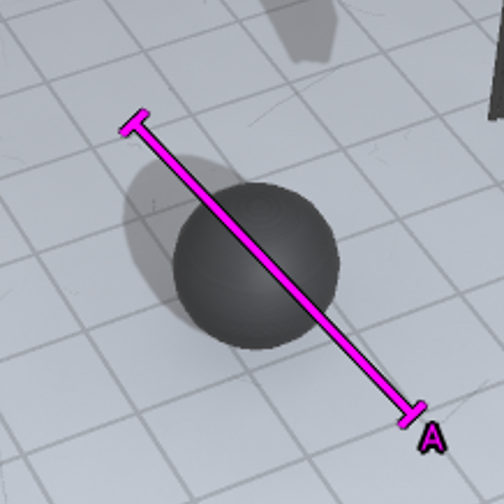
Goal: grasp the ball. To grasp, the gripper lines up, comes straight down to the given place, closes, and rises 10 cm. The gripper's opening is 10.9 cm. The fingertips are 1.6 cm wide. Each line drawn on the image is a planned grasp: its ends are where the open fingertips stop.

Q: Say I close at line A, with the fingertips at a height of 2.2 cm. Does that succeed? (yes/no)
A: yes
